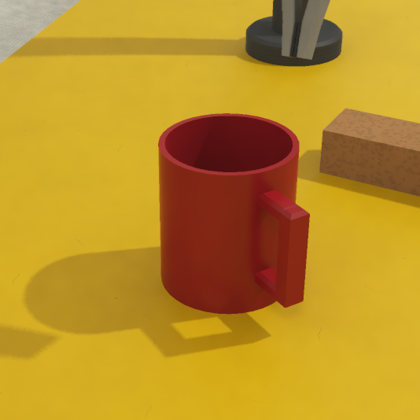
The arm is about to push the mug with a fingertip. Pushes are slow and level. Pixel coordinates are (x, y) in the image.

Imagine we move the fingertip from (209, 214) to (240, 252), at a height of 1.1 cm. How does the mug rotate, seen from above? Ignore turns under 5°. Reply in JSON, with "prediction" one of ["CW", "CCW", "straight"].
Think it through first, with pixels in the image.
In the image, it goes mostly down.
The center of mass is at (232, 225). Projected to the push's height, it's at (231, 264).
The push's line passes right of the center of mass.
Pushing down, right of the center of mass, turns it clockwise.
Answer: {"prediction": "CW"}
